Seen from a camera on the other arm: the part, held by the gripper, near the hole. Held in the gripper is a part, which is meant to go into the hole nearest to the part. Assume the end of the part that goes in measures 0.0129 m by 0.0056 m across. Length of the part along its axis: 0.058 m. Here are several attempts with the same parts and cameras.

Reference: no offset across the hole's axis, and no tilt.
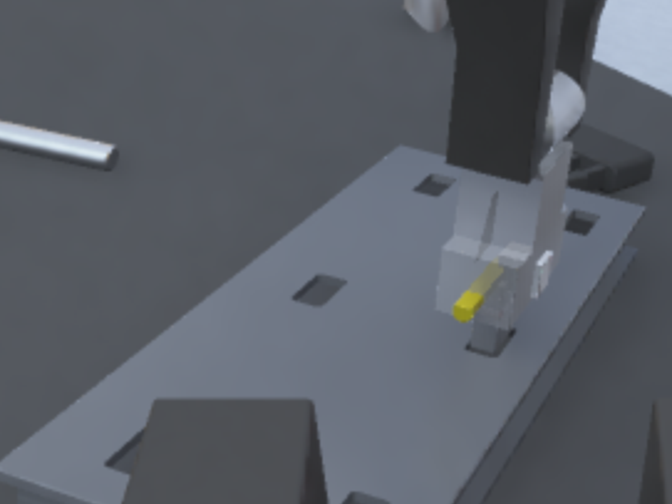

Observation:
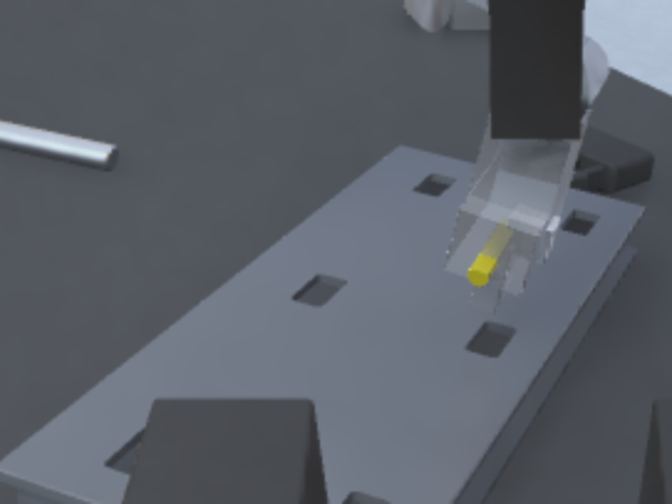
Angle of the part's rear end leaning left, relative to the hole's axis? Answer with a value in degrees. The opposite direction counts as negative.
-7
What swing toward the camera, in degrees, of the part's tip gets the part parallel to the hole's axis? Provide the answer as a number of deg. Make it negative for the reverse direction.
2
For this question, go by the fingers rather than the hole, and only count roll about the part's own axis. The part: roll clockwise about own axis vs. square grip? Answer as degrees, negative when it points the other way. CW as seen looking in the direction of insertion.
10
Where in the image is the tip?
(488, 298)
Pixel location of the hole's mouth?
(491, 339)

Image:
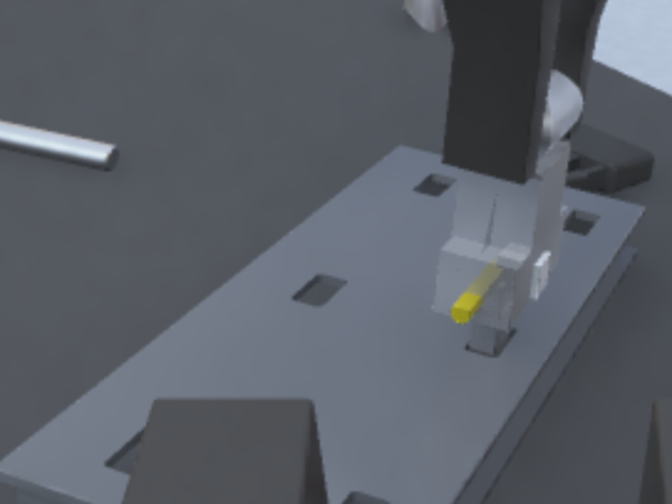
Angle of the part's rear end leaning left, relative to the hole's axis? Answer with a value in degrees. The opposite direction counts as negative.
0
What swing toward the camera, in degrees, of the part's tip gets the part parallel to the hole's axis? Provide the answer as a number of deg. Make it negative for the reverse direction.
0
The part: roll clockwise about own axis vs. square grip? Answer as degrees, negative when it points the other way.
-1
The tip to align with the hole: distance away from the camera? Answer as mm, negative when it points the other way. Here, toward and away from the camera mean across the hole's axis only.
0.8
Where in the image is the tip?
(490, 338)
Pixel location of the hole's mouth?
(491, 339)
